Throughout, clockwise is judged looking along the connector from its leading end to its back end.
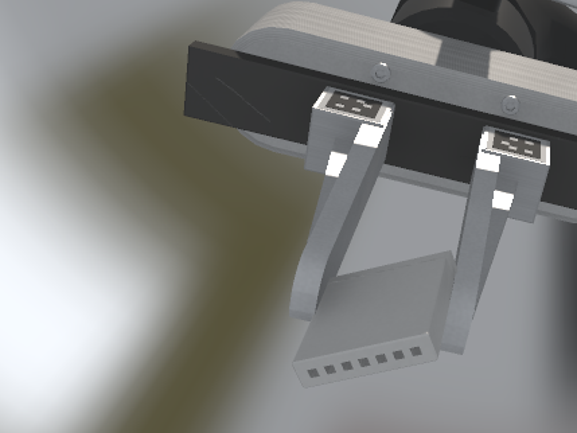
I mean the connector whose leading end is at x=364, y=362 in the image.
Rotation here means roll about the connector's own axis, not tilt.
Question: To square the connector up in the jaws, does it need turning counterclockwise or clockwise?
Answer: Clockwise
